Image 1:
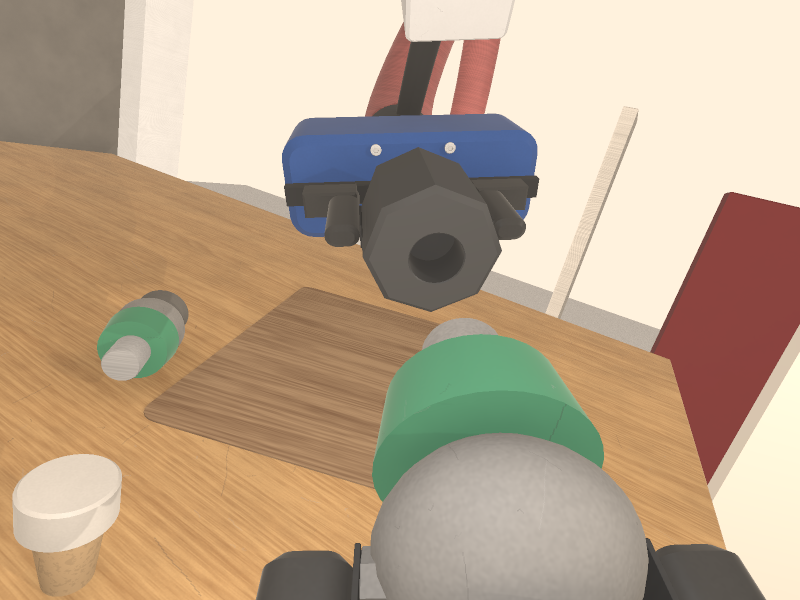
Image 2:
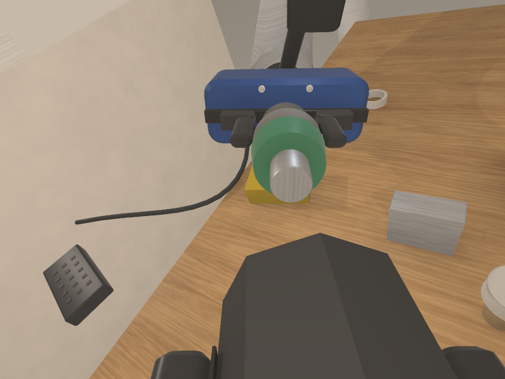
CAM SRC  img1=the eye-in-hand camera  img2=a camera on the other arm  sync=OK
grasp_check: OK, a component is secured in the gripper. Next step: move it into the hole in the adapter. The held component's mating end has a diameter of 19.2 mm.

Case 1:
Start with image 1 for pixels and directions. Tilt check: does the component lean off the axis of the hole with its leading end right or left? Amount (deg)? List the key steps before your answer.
Leading end at x=461, y=348
50 mm back along its center line: x=504, y=562
If it were straight, that would be at x=526, y=559
The difference has a component of 21.4 px left
At about 6.75 px/mm, that's 21.4 / 6.75 = 3.2 mm
Its rear end leans asin(3.2 / 50) = 4° that way, so its leading end points right
Answer: 4 degrees right
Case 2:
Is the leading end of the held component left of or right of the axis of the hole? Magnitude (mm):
1.1 mm left
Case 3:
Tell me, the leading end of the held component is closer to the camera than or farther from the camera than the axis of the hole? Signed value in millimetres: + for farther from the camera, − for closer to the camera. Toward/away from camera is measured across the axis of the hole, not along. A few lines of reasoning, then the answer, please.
Image 1: leading end at x=461, y=348, hole at x=436, y=259
Image 2: leading end at x=291, y=185, hole at x=305, y=295
Let g be the gap along the axis, d the offset away from image 1's camera, and s the offset to the right in image 1
s ≈ -1.1 mm
In image 1 it looks 22.3 mm out along the axis: 0.48 g + 0.88 d + 0.01 s = 22.3
In image 2 it looks 45.8 mm out along the axis: 0.81 g - 0.51 d + 0.28 s = 45.8
Solving: g = 54.3 mm, d = -4.2 mm
Answer: -4.2
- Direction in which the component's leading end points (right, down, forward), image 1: [-0.02, -0.55, 0.84]
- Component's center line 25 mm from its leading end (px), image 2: x=288, y=160
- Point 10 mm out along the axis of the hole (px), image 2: x=300, y=269
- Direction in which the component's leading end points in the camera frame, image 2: [-0.06, 0.53, -0.84]
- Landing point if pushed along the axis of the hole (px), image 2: x=314, y=286
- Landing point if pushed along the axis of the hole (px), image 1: x=430, y=249
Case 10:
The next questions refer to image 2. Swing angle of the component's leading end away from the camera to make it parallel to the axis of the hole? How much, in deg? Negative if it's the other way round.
1
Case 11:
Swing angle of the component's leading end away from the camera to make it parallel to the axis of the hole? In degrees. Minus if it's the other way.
1
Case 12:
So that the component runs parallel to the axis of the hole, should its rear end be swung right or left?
Left
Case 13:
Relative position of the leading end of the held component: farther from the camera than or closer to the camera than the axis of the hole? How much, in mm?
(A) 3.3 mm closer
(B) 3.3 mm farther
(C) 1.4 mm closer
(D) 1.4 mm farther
A
